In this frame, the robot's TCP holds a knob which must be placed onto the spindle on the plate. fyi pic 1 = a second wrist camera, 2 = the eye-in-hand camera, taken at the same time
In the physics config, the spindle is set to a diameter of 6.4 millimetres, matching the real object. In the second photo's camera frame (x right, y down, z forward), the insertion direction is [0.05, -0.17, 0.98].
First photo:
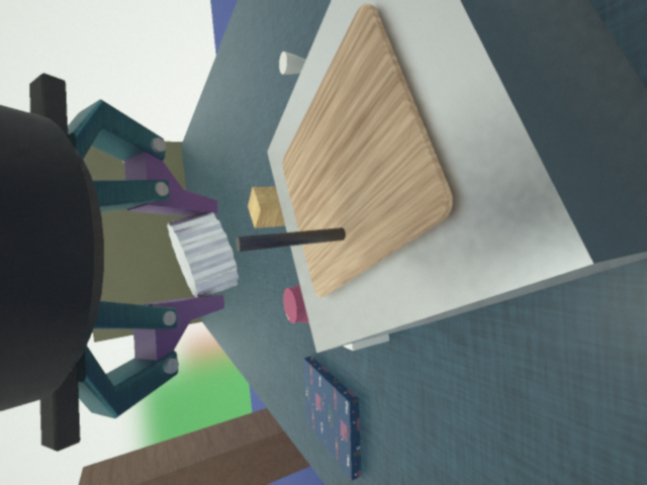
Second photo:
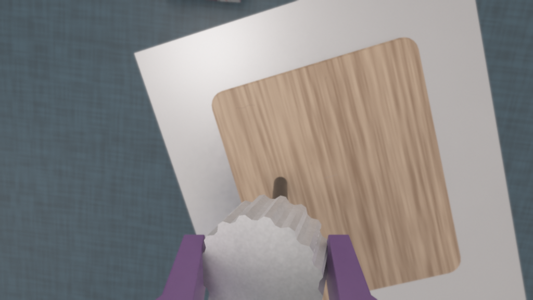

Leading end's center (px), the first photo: [221, 248]
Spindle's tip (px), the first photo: [237, 244]
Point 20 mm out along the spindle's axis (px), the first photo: [187, 249]
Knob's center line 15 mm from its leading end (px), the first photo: [184, 261]
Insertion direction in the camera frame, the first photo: [0.89, -0.10, 0.45]
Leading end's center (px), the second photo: [274, 247]
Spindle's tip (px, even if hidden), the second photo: [279, 229]
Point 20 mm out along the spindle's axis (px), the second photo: [277, 263]
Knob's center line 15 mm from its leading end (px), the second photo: [257, 276]
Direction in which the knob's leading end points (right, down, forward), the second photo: [0.28, -0.17, 0.94]
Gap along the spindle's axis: 7 mm
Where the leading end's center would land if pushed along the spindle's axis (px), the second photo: [274, 236]
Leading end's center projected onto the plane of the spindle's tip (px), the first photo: [239, 246]
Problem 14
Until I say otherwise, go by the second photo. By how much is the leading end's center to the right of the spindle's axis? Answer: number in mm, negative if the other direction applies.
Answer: -1
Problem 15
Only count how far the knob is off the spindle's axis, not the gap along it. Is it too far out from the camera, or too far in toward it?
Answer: Too far out from the camera, 2 mm.
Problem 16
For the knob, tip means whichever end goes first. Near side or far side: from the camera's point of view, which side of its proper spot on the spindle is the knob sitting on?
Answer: Far side
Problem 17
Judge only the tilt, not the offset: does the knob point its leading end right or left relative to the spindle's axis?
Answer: Right
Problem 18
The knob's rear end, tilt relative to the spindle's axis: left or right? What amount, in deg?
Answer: Left, 13.4°
